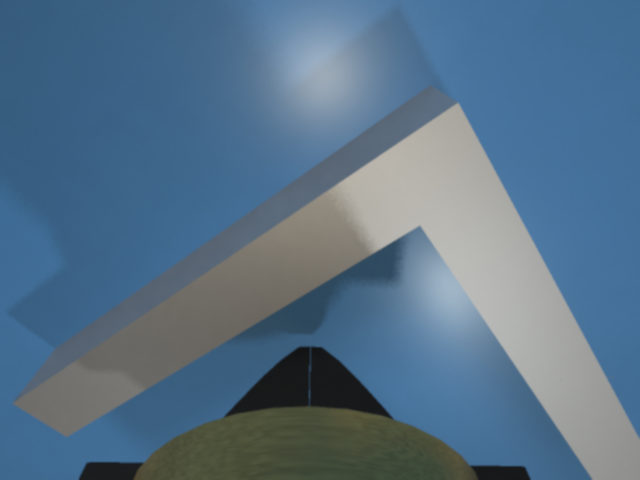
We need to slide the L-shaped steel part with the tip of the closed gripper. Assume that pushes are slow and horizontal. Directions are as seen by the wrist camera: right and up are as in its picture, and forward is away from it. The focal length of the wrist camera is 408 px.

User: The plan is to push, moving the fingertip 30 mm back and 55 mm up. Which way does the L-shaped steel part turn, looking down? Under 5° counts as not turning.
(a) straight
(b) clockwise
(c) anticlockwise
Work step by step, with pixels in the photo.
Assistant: The push goes from (310, 351) to (307, 167).
In the photo, it goes mostly up.
The center of mass is at (388, 317). Projected to the push's height, it's at (386, 306).
The push's line passes left of the center of mass.
Pushing up, left of the center of mass, turns it clockwise.
Answer: b

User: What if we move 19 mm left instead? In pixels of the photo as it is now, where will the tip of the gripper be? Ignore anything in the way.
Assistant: (252, 352)

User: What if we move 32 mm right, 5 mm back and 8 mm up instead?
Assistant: (412, 331)
